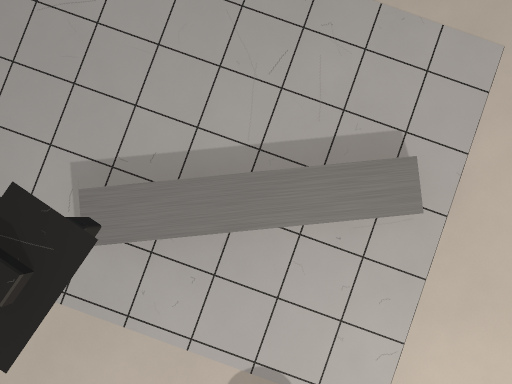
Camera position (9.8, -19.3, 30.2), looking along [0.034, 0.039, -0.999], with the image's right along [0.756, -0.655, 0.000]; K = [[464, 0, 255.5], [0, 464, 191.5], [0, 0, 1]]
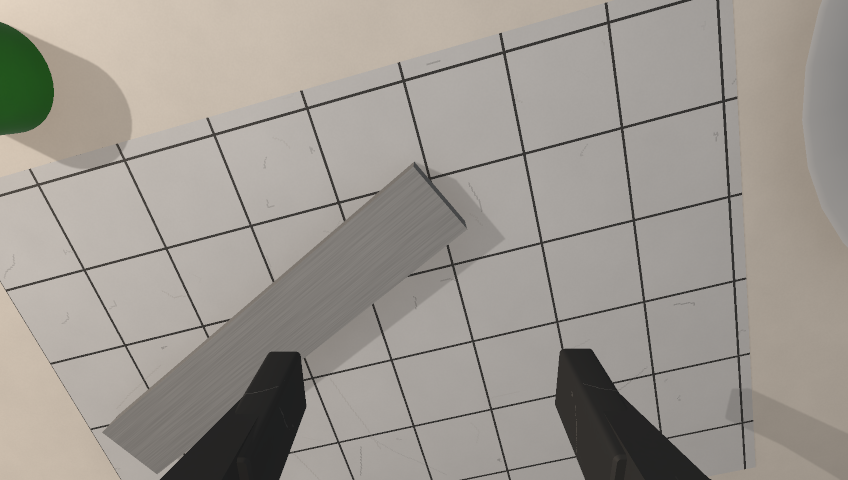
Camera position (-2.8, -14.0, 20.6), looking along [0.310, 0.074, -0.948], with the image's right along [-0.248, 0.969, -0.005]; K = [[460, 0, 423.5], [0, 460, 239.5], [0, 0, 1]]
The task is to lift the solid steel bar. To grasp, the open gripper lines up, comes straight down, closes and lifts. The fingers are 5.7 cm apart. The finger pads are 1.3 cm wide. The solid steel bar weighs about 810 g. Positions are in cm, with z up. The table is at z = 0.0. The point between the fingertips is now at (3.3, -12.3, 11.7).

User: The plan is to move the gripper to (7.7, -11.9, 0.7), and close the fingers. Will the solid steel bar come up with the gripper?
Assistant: No

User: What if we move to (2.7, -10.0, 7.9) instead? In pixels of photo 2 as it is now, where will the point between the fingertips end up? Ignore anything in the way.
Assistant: (507, 304)

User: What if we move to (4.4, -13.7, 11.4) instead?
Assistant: (363, 395)

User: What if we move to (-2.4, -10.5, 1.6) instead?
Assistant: (507, 118)

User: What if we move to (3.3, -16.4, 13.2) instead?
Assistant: (224, 380)

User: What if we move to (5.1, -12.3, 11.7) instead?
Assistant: (410, 441)

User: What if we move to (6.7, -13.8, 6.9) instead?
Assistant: (361, 367)

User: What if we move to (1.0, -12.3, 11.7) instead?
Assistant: (457, 287)
